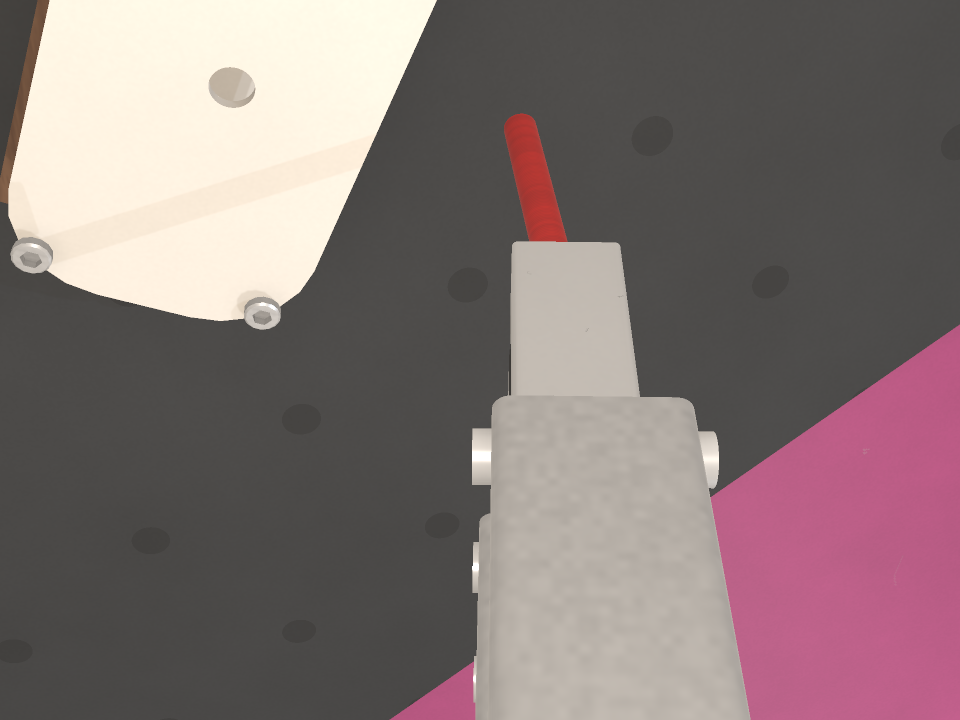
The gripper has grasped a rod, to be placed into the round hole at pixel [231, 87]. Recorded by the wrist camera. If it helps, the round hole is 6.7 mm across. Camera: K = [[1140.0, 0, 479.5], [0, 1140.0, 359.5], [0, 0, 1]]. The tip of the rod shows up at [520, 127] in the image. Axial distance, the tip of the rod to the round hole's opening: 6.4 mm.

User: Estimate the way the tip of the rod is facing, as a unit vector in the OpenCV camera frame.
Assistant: [-0.11, -0.69, 0.71]
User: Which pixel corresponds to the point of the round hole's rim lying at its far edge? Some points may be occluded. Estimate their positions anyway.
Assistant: [235, 107]
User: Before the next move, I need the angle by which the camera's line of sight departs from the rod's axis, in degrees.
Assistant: 34°
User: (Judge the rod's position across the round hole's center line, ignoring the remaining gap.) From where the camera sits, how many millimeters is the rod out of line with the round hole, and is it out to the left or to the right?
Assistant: 41.7 mm, to the right
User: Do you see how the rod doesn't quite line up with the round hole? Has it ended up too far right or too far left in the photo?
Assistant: It's ended up too far right.
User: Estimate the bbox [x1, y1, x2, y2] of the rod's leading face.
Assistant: [503, 113, 536, 141]
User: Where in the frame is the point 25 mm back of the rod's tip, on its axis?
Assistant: [545, 231]
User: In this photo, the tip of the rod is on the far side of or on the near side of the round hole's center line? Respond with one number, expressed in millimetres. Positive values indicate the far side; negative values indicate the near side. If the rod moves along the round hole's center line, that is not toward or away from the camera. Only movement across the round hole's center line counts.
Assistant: 6.3
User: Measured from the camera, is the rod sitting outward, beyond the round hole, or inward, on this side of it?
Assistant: Outward
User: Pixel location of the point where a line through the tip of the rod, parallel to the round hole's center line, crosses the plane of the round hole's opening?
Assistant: [514, 104]
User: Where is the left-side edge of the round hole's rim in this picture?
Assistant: [208, 89]
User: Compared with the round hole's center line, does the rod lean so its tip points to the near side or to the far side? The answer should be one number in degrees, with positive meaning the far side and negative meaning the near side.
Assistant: 0
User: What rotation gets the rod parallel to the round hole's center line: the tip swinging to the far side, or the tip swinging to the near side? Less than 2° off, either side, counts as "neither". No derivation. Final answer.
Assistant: neither
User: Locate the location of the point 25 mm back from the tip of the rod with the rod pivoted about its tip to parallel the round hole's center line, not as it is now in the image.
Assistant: [545, 231]
